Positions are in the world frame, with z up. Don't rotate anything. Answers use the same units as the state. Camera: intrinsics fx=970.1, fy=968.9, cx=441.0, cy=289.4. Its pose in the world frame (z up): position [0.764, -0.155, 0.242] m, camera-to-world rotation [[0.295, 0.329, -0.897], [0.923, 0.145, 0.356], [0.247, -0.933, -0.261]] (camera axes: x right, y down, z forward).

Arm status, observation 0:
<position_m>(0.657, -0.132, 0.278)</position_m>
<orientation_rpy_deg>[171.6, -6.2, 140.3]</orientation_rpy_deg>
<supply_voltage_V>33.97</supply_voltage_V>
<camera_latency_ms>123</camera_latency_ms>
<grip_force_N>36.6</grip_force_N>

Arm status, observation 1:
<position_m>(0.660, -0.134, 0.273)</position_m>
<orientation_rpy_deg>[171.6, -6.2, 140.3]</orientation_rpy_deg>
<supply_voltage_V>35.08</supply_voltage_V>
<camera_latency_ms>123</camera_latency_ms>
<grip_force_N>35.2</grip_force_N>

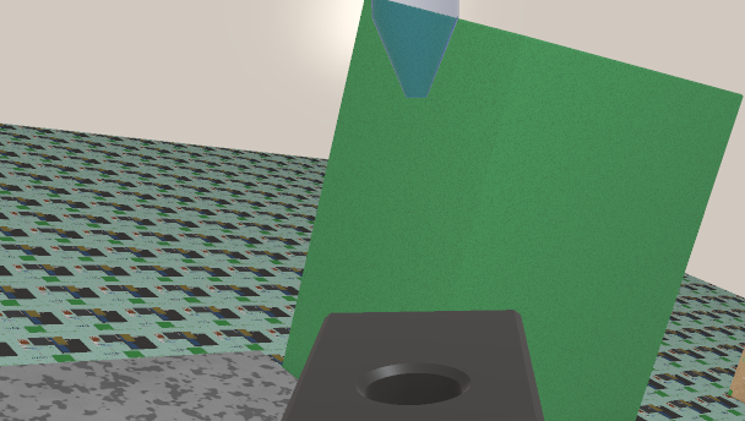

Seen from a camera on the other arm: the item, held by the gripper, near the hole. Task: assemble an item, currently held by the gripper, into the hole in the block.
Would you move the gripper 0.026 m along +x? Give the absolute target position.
(0.686, -0.134, 0.273)
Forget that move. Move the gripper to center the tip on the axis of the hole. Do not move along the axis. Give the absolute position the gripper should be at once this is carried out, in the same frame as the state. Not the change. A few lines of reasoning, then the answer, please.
Now at (0.660, -0.134, 0.273)
Move by (0.015, -0.005, 0.000)
x: 0.660 + 0.015 = 0.675
y: -0.134 - 0.005 = -0.139
z: 0.273 + 0.000 = 0.273
=> (0.675, -0.139, 0.273)
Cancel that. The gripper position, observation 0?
(0.657, -0.132, 0.278)
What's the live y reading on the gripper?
-0.134
